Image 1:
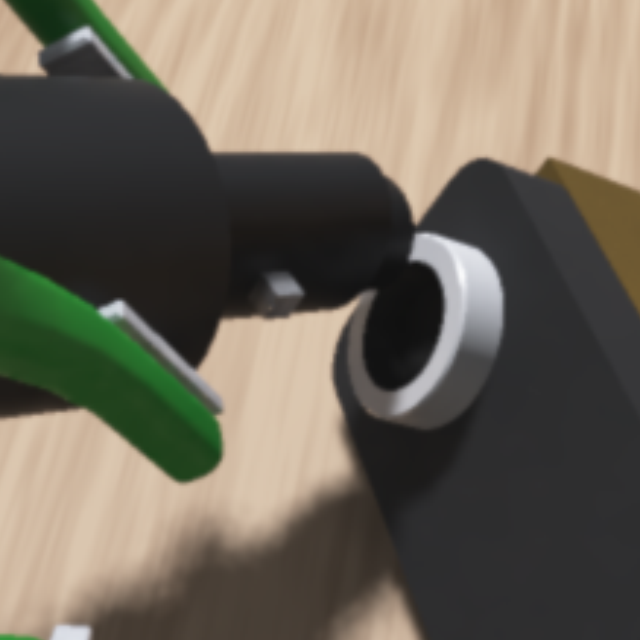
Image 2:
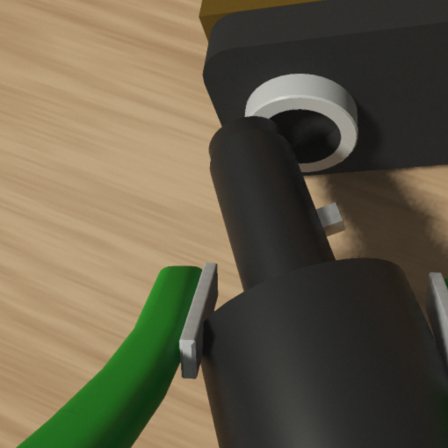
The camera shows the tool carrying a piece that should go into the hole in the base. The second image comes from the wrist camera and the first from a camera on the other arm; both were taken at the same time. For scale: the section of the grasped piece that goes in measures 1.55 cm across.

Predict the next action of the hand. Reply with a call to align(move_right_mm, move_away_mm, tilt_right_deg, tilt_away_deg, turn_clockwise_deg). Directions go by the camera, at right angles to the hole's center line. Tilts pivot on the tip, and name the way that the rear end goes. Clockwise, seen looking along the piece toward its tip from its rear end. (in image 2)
align(11.5, 3.2, -20, -1, 0)

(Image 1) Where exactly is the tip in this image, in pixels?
(374, 231)

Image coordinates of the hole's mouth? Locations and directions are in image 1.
(402, 325)

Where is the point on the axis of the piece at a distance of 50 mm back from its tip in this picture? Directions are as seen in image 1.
(50, 245)

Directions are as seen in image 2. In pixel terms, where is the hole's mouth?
(300, 137)

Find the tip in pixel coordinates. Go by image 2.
(244, 141)

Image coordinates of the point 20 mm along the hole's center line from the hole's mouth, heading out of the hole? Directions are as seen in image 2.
(297, 214)

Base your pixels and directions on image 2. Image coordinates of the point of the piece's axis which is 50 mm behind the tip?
(323, 375)

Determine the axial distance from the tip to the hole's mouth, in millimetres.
5 mm

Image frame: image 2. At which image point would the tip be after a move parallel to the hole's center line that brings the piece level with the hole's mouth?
(247, 123)

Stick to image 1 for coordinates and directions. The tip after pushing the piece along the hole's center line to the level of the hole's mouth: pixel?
(404, 240)
